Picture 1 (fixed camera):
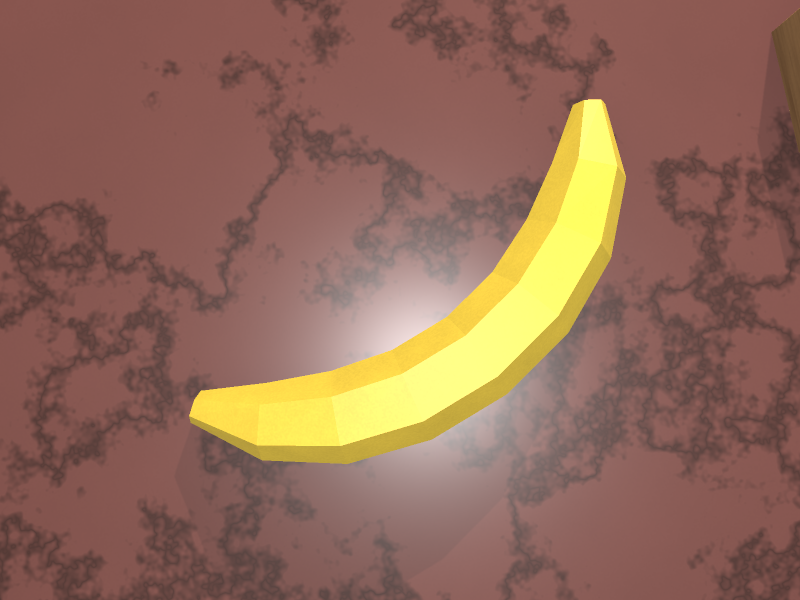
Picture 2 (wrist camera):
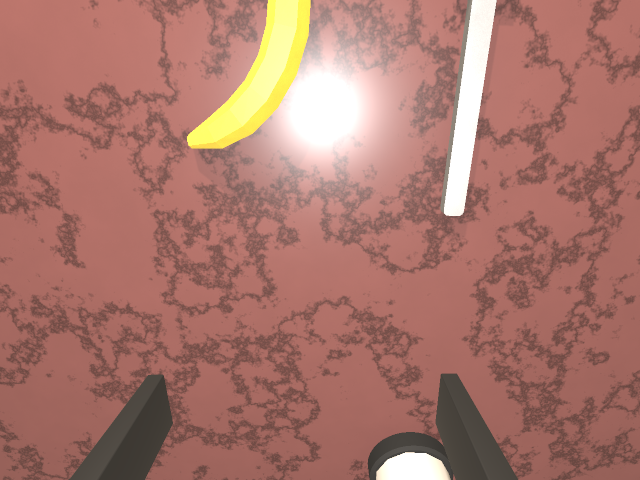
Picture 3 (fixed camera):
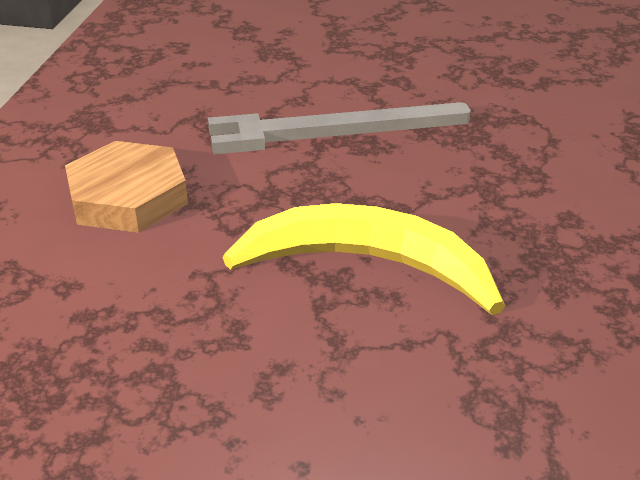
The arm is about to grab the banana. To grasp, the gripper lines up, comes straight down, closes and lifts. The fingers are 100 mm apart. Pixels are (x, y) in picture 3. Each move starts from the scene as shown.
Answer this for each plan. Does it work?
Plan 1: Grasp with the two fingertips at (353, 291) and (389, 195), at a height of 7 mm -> Yes
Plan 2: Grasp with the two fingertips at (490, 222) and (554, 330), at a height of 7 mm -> No
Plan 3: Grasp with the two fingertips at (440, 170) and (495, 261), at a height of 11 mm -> No
